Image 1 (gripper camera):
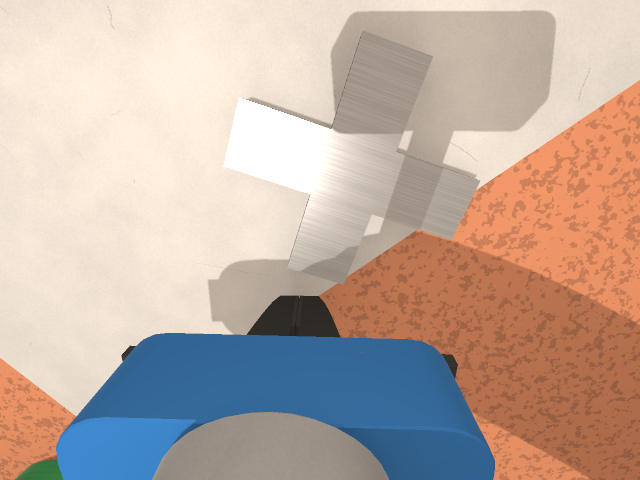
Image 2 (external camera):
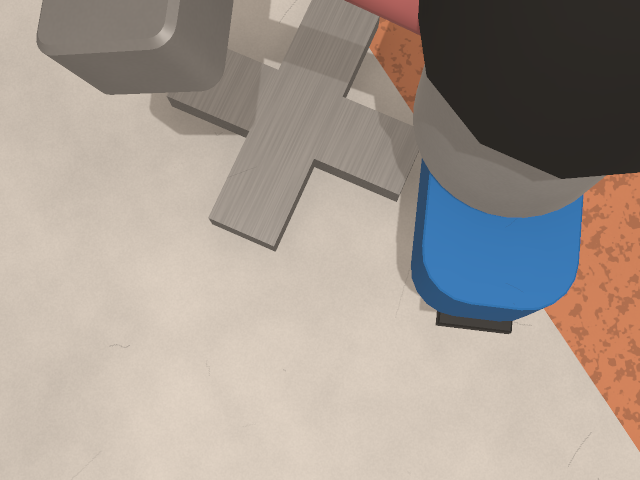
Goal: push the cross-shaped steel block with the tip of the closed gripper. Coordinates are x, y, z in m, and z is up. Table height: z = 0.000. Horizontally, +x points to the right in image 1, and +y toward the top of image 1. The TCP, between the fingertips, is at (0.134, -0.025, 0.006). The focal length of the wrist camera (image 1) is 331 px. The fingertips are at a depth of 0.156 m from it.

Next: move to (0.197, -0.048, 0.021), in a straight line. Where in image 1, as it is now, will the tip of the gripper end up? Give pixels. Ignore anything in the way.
(437, 373)

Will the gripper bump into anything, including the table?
No
